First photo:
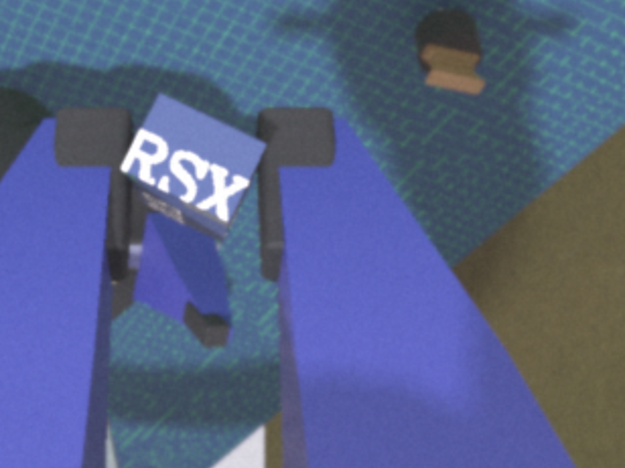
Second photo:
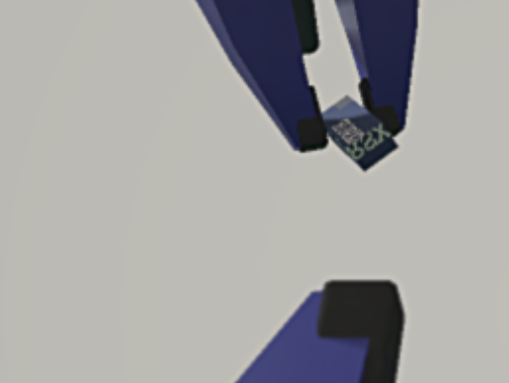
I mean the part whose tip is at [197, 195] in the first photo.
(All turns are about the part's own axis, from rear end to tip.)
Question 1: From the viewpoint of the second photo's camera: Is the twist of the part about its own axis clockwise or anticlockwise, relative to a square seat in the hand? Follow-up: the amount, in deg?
26 deg anticlockwise
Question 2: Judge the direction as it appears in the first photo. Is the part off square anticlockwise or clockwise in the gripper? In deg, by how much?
26 deg clockwise
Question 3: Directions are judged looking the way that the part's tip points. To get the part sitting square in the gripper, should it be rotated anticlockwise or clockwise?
anticlockwise
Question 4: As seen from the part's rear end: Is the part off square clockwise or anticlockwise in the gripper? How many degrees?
26 deg clockwise
